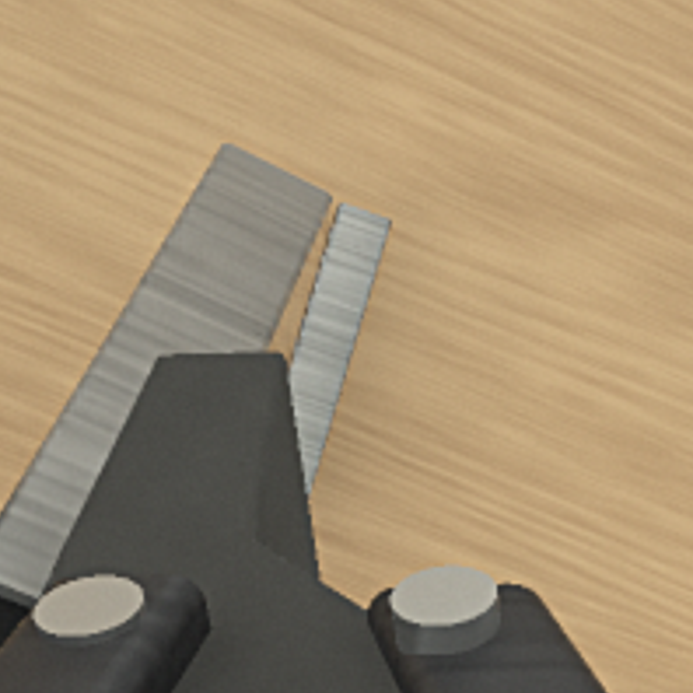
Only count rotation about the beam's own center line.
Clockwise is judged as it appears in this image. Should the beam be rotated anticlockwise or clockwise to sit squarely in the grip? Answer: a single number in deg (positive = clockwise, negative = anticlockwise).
-30

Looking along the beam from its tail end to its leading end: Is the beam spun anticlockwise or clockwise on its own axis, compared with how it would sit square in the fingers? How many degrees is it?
clockwise, 30°

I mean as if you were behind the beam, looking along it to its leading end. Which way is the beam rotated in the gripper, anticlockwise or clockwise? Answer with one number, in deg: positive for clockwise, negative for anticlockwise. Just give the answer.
30
